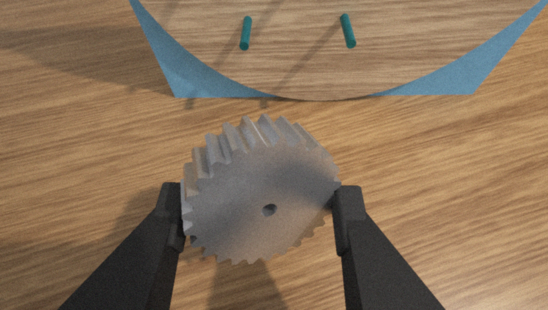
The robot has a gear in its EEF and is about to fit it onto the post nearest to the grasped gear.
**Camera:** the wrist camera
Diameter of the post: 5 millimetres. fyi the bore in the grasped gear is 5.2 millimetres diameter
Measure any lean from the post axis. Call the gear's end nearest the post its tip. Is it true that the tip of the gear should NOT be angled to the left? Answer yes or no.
yes
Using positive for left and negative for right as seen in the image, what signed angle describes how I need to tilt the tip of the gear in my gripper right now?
-16°
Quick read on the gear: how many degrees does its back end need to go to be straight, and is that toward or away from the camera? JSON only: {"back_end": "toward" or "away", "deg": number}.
{"back_end": "away", "deg": 26}
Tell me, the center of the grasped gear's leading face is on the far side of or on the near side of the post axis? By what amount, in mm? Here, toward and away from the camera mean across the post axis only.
Far side, 1 mm
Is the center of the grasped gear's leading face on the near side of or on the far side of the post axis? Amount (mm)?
Far side, 1 mm
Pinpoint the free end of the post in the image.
(244, 46)
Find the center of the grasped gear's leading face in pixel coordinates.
(255, 179)
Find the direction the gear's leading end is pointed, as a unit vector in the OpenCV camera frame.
[-0.32, -0.52, 0.79]
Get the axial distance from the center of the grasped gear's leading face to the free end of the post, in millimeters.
78 mm
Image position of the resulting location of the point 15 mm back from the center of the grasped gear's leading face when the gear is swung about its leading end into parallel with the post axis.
(252, 220)
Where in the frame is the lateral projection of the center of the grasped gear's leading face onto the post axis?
(224, 175)
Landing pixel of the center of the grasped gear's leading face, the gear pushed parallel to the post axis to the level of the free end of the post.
(264, 50)
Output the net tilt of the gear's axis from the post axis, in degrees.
30 degrees
